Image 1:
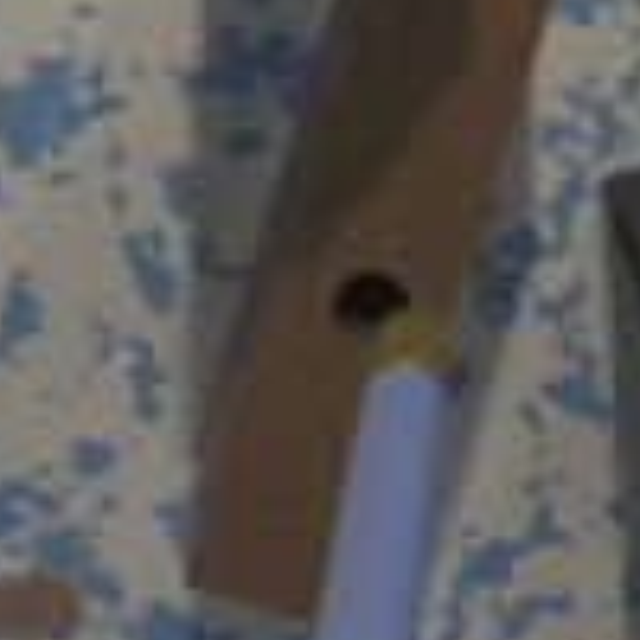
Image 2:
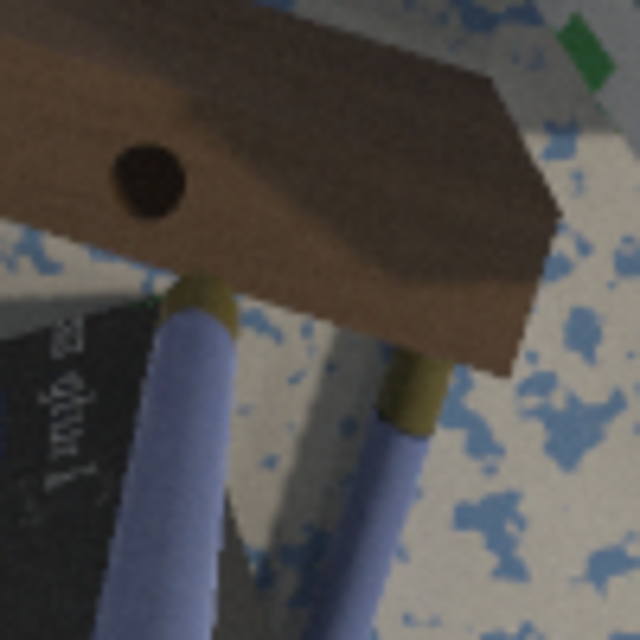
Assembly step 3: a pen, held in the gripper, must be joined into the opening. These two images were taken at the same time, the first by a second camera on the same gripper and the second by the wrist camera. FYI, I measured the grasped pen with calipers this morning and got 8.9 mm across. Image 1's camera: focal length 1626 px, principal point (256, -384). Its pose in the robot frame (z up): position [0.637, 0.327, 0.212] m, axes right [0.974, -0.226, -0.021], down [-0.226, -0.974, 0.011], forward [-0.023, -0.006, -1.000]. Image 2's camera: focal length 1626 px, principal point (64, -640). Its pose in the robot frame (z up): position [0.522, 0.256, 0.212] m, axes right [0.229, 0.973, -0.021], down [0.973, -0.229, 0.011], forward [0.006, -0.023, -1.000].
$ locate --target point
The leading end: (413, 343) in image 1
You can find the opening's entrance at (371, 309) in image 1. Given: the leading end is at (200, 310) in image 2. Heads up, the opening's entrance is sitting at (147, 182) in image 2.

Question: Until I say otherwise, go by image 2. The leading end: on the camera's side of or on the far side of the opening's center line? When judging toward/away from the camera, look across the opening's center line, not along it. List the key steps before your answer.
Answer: Image 2: leading end at (200, 310), opening at (147, 182)
Image 1: leading end at (413, 343), opening at (371, 309)
Let g be the gap along the axis, d the offset away from image 2's camera, and s the offset to the right in image 2
s ≈ 5.1 mm
In image 2 it looks 13.2 mm out along the axis: 0.46 g + 0.89 d - 0.02 s = 13.2
In image 1 it looks 4.4 mm across the axis (right is positive): 1.0 d + 0.03 s = 4.4
Solving: g = 20.7 mm, d = 4.2 mm
=> far side
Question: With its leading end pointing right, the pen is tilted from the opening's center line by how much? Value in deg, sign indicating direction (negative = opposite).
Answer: +6
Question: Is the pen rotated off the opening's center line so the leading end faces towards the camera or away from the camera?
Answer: away
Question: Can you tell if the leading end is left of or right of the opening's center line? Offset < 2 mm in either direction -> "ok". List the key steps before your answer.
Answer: Leading end at (200, 310), opening at (147, 182)
Gap along the axis ≈ 20.8 mm
Pushed straight in, it lands at (190, 212)
Its miss has a component of 40.6 px right
Scale that way ≈ 7.95 px/mm
Offset = 40.6 / 7.95 = 5.1 mm
=> right
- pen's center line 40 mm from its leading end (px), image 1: (372, 598)
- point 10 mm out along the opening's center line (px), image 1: (375, 346)
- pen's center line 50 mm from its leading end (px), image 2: (163, 561)
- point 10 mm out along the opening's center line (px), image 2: (149, 225)
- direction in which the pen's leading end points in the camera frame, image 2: [0.14, 0.15, 0.98]
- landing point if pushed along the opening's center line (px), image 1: (401, 267)
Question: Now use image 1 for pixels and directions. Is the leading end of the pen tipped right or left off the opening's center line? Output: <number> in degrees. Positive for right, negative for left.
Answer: +10
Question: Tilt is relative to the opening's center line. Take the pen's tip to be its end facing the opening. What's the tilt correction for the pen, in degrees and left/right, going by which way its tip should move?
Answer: 10° left
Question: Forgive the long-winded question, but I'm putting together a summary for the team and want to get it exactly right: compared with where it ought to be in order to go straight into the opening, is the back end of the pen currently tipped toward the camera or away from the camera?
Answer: Away
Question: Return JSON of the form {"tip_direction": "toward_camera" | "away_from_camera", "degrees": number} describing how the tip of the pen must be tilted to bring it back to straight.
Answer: {"tip_direction": "away_from_camera", "degrees": 6}
